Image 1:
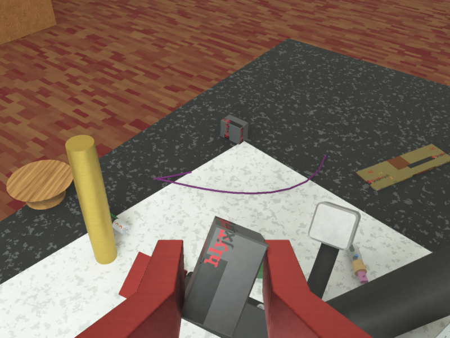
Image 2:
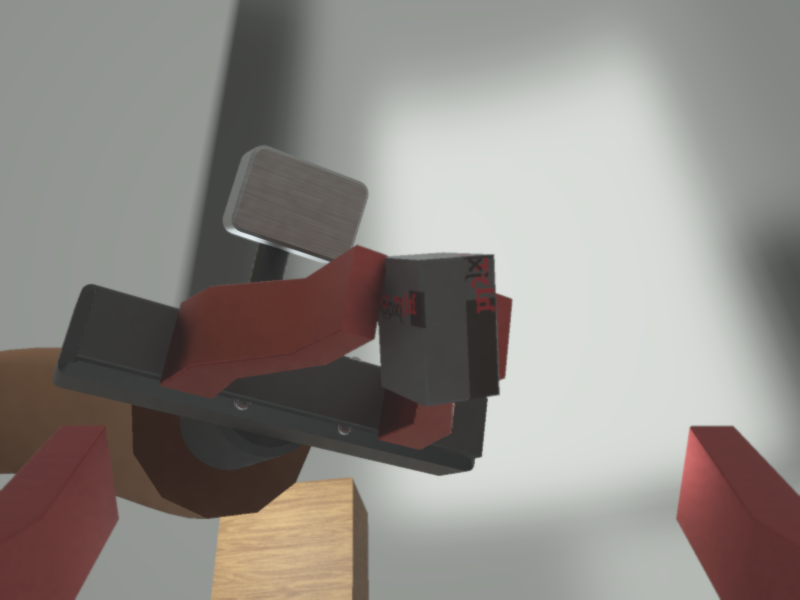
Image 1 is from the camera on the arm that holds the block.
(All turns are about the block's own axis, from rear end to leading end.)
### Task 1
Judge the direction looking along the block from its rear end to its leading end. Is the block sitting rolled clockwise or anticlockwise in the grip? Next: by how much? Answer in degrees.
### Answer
clockwise, 22 degrees

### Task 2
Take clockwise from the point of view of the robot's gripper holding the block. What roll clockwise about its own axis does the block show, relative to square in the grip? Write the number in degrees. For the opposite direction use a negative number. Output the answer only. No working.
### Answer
22

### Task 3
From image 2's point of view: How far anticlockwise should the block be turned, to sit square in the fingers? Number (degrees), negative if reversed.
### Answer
-22

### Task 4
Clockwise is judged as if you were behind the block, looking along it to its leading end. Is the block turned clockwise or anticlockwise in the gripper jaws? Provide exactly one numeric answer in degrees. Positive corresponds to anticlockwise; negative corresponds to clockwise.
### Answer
-22
